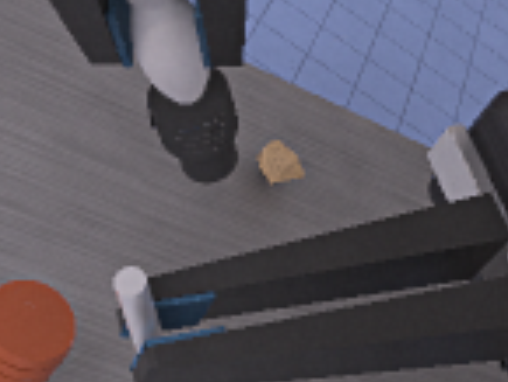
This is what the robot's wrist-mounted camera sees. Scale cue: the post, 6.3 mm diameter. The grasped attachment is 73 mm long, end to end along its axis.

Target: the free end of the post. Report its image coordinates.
x=130, y=281

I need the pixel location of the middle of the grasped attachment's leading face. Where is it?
x=209, y=159

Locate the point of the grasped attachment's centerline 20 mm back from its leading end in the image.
x=190, y=102

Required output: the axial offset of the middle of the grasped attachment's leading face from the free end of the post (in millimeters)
2

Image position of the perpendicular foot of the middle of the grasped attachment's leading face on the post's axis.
x=128, y=277

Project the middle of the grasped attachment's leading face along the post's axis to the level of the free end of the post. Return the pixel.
x=210, y=163

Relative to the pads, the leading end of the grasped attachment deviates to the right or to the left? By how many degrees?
6 degrees right

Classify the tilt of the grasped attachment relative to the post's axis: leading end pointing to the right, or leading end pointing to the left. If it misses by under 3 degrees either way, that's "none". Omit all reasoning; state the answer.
right

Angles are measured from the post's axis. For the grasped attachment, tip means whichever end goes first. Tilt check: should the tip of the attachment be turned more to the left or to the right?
left

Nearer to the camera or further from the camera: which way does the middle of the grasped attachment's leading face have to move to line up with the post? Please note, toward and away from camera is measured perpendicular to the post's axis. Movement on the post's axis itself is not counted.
nearer

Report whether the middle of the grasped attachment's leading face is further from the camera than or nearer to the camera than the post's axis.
further

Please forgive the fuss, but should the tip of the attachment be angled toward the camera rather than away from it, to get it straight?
No
